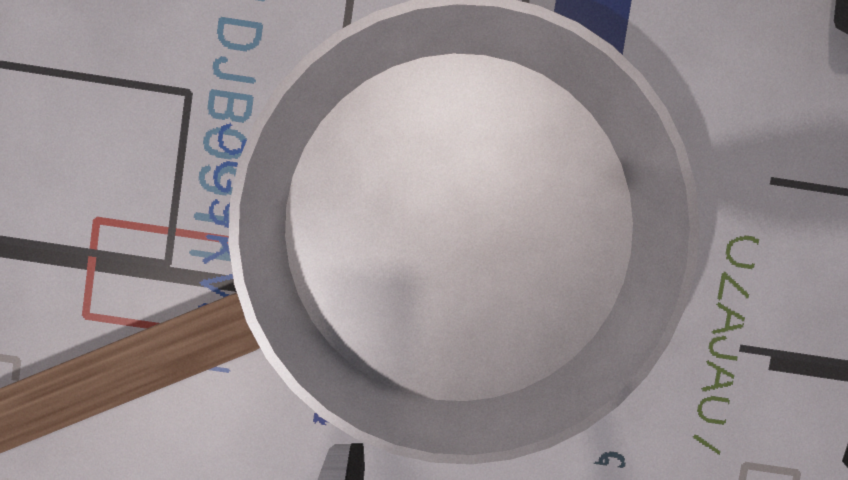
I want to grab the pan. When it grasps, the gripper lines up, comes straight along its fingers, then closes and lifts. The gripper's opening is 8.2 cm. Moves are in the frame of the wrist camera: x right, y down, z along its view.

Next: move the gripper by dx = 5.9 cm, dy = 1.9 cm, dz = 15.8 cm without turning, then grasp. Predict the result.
A finger hits the pan on the way in.
